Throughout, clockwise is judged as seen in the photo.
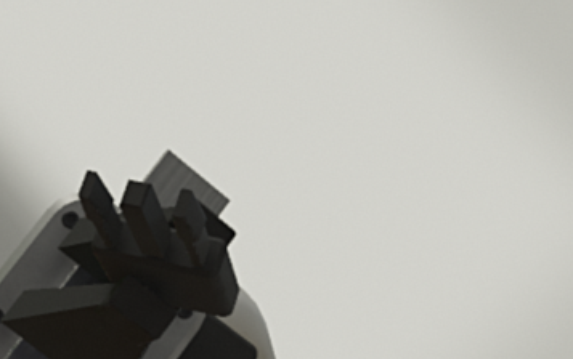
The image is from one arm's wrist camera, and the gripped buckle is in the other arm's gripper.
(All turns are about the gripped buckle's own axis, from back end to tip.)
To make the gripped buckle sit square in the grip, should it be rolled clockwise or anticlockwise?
Clockwise
